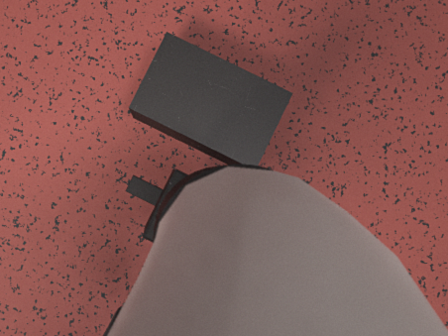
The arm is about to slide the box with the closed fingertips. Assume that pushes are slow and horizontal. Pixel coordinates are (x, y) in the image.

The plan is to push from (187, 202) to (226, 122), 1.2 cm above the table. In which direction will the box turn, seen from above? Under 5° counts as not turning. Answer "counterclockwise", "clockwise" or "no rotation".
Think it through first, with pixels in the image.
In the image, it goes mostly up.
The center of mass is at (206, 106). Projected to the push's height, it's at (203, 109).
The push's line passes right of the center of mass.
Pushing up, right of the center of mass, turns it counterclockwise.
Answer: counterclockwise
